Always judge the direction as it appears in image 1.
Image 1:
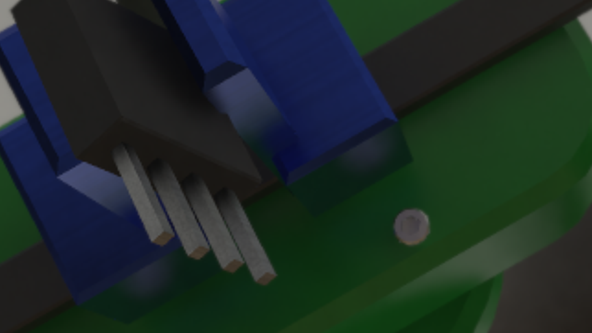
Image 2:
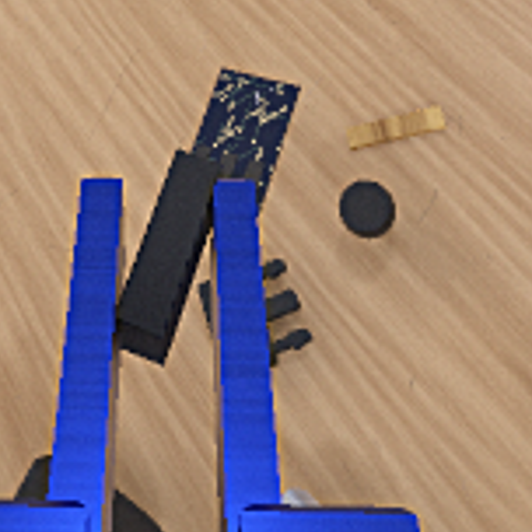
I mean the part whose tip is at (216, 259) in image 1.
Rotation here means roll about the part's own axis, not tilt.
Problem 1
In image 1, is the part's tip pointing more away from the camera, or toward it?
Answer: Toward
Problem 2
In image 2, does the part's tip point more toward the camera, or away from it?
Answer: Away
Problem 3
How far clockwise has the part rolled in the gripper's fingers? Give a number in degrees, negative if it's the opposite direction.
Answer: -20
